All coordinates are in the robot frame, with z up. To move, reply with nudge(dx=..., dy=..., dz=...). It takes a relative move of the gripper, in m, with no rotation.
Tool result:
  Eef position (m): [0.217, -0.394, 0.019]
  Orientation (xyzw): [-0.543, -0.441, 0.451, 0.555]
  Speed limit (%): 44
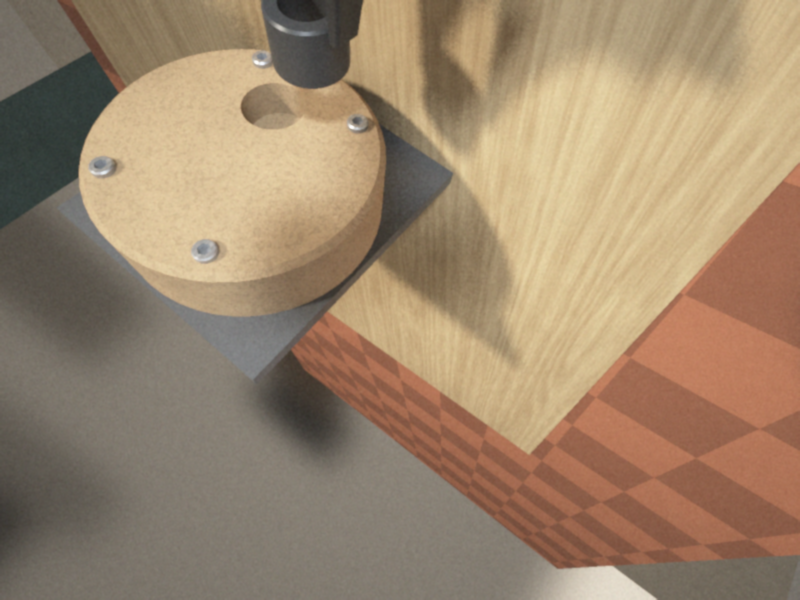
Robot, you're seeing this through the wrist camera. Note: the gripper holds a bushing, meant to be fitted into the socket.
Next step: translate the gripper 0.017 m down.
nudge(dx=0.000, dy=0.000, dz=-0.017)
